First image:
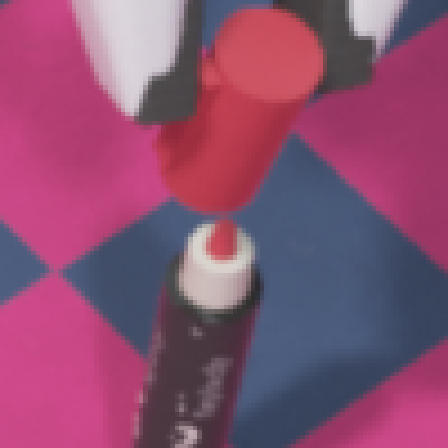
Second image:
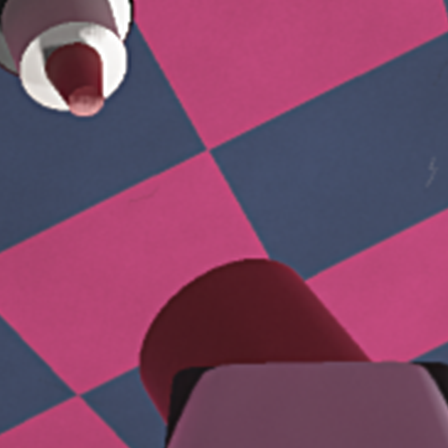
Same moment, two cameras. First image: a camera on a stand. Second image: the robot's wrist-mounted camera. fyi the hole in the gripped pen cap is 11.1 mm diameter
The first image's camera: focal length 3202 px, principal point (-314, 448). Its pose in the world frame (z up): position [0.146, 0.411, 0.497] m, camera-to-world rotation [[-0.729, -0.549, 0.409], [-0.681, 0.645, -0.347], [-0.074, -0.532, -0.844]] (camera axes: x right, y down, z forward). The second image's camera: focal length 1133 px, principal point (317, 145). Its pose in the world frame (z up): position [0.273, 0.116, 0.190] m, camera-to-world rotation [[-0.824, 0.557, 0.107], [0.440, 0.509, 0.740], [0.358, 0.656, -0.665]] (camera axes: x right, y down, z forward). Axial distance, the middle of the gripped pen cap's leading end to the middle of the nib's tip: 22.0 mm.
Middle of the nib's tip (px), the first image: (225, 226)
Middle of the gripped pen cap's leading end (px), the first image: (208, 169)
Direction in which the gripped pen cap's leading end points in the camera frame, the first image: [-0.13, 0.44, 0.89]
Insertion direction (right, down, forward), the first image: [0.01, 0.56, 0.83]
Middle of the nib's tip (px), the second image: (86, 101)
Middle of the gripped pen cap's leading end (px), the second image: (225, 334)
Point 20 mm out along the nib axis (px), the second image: (141, 261)
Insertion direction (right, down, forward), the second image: [-0.35, -0.60, 0.72]
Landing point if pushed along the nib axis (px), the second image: (155, 157)
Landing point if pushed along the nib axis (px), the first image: (188, 266)

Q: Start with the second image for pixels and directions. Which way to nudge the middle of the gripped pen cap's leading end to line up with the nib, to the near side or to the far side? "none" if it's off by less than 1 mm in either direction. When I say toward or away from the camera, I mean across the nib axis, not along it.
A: Near side

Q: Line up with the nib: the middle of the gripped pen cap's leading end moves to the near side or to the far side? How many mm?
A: 8.6 mm to the near side

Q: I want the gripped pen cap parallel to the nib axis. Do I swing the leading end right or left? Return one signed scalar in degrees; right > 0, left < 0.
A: 10

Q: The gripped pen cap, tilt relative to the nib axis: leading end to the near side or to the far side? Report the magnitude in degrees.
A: 4° to the far side

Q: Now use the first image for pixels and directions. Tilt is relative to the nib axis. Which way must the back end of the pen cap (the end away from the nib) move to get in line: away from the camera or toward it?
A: Away from the camera

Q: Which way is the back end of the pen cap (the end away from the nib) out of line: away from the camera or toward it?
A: Toward it
